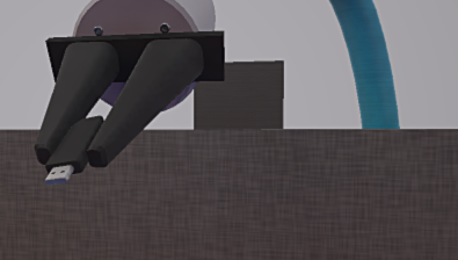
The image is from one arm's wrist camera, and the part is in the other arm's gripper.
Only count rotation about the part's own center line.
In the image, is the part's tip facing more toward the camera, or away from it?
toward
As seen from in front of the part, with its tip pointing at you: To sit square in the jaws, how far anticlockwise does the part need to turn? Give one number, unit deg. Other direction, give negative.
-12
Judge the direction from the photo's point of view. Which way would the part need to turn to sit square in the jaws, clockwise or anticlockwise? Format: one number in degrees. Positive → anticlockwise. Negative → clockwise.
-12
